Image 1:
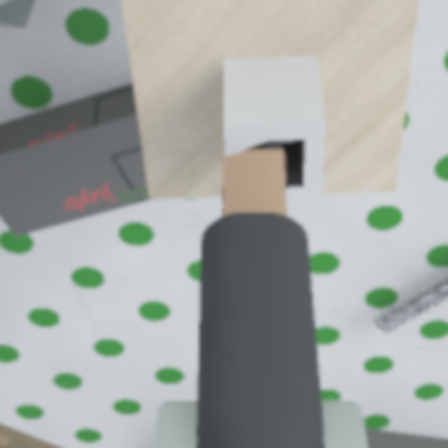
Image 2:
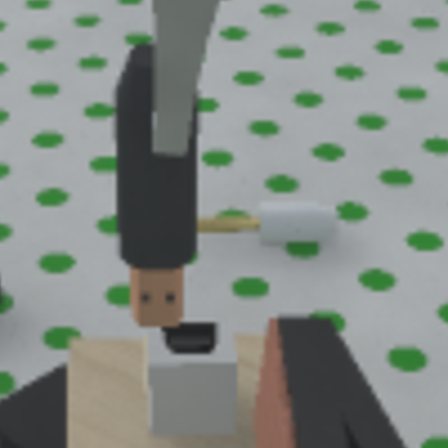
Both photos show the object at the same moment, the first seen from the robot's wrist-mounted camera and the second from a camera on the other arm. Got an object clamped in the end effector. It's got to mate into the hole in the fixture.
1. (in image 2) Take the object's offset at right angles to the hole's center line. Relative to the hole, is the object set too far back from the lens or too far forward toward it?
Too far forward toward the lens, 3.3 mm.
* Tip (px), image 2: [157, 314]

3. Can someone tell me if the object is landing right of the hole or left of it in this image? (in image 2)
It's landing left of it.

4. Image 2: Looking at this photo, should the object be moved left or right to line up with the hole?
It should be moved right.

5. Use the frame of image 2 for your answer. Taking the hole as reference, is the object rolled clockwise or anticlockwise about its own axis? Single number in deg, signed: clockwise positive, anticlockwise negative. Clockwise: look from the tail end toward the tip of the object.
2
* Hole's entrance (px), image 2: [190, 337]
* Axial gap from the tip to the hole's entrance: 7.0 mm
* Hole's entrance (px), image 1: [274, 165]
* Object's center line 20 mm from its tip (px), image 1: [255, 298]
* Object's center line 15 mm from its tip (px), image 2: [157, 231]
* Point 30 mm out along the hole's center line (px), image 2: [192, 172]
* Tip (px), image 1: [252, 173]
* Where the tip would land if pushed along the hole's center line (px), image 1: [250, 135]
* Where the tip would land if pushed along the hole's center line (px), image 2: [157, 350]
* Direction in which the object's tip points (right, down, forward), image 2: [0.03, 0.82, 0.57]
